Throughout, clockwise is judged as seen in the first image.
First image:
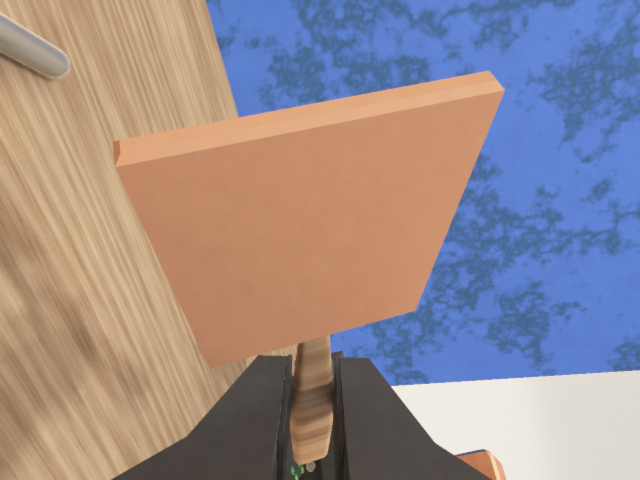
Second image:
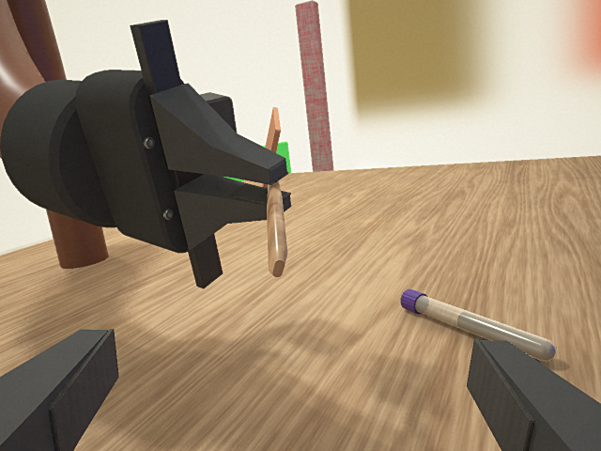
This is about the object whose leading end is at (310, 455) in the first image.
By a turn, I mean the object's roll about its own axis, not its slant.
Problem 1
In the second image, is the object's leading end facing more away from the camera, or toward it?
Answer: Toward

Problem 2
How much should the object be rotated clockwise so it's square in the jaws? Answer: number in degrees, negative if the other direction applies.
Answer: 18

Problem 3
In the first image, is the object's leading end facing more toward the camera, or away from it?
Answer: Away
